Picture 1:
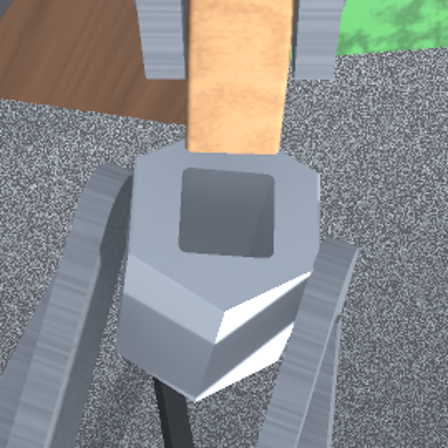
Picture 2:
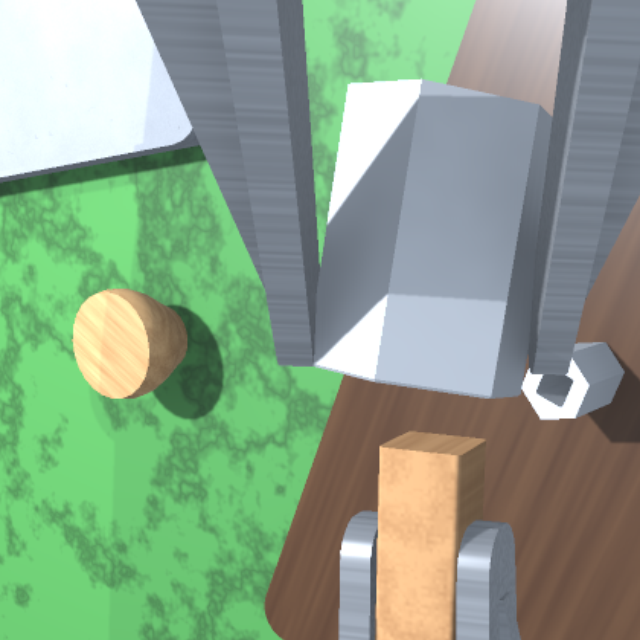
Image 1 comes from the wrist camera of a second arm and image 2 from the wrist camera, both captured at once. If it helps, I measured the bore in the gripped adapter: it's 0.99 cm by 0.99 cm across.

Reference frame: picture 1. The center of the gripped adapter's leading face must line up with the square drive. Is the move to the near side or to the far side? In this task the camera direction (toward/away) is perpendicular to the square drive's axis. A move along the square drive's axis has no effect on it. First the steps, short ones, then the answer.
Picture 1: leading end at (227, 212), square drive at (232, 116)
Picture 2: leading end at (415, 381), square drive at (433, 442)
Let g be the gap along the axis, d the offset away from picture 1's camera, and s the offset to the right in picture 1
s ≈ 0.2 mm
In picture 1 it looks 10.1 mm out along the axis: 0.62 g - 0.78 d = 10.1
In picture 2 it looks 6.3 mm out along the axis: 0.98 g + 0.2 d + 0.06 s = 6.3
Solving: g = 7.8 mm, d = -6.8 mm
Answer: far side

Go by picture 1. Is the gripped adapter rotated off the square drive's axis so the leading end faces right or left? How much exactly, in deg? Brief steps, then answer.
Leading end at (227, 212)
20 mm back along its center line: (206, 286)
If it were straight, that would be at (221, 307)
The difference has a component of 16.1 px left
At about 8.48 px/mm, that's 16.1 / 8.48 = 1.9 mm
Its tail end leans asin(1.9 / 20) = 5° that way, so its leading end points right
Answer: right, 5°

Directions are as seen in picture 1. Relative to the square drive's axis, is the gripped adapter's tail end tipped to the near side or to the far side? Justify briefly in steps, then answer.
Leading end at (227, 212)
20 mm back along its center line: (206, 286)
If it were straight, that would be at (221, 307)
The difference has a component of 18.6 px to the far side
At about 7.39 px/mm, that's 18.6 / 7.39 = 2.5 mm
Its tail end leans asin(2.5 / 20) = 7° that way, so its leading end points to the near side
Answer: far side
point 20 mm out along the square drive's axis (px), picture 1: (225, 223)
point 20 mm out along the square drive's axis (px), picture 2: (439, 261)
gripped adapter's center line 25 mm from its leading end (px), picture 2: (454, 140)
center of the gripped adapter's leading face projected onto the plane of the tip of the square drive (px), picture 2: (413, 454)
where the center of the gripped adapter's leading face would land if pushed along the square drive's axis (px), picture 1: (230, 168)

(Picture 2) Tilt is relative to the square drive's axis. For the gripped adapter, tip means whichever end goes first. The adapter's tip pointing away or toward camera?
toward

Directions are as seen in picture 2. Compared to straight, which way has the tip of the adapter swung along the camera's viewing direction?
Toward the camera
